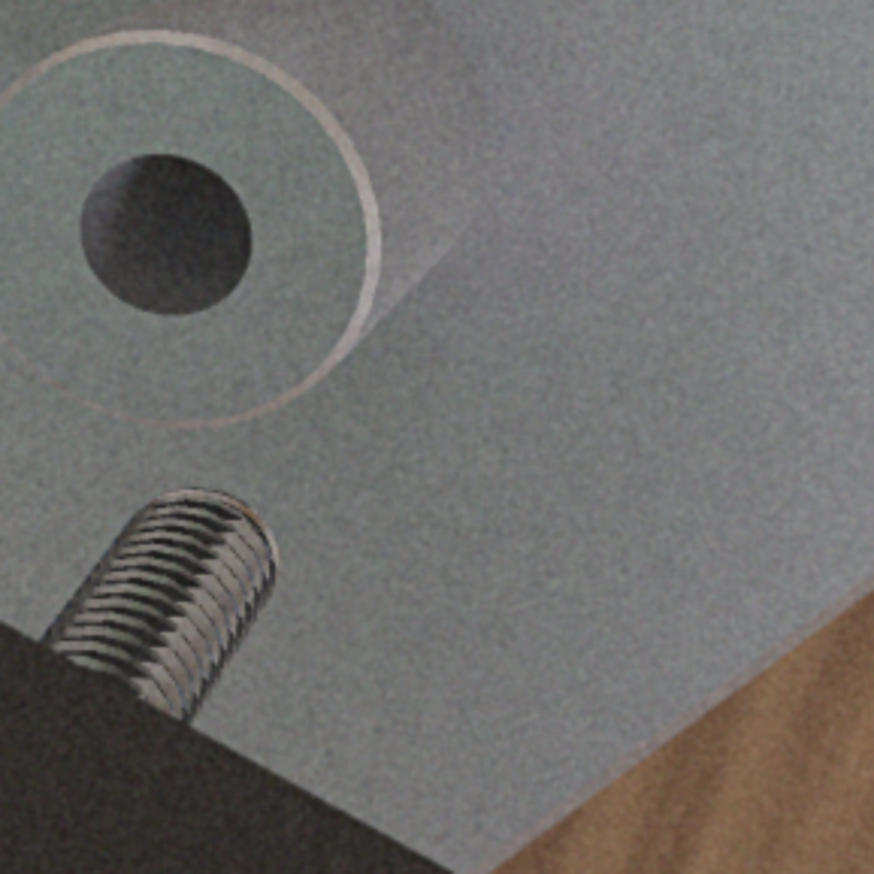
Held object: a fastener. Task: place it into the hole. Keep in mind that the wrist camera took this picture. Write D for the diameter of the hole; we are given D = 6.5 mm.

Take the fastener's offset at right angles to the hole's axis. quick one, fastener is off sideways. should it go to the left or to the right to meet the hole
to the left

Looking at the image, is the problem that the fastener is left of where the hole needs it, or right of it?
It's right of it.

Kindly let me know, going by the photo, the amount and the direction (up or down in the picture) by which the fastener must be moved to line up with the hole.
Up, 4.9 mm

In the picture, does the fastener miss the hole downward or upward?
It misses downward in the picture.

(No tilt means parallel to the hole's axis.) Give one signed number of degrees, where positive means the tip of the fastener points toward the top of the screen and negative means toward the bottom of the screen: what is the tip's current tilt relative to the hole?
7

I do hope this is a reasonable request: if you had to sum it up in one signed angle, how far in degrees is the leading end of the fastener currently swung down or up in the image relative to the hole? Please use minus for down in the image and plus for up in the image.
+7°

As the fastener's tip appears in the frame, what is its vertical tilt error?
Tip tilted up
